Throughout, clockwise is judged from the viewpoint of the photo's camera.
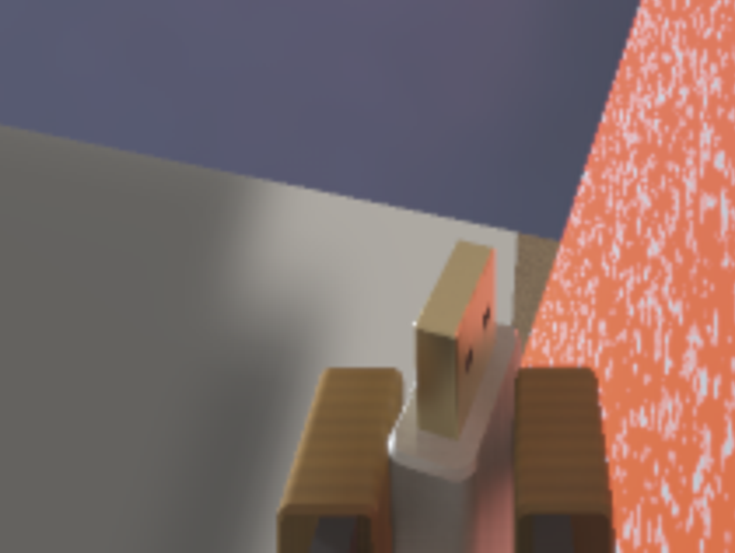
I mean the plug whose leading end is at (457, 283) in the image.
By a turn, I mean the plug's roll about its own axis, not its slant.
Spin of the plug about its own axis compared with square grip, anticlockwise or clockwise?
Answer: clockwise
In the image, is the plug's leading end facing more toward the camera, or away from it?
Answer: toward
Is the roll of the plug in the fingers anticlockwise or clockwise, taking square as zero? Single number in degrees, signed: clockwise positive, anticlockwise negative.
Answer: 17
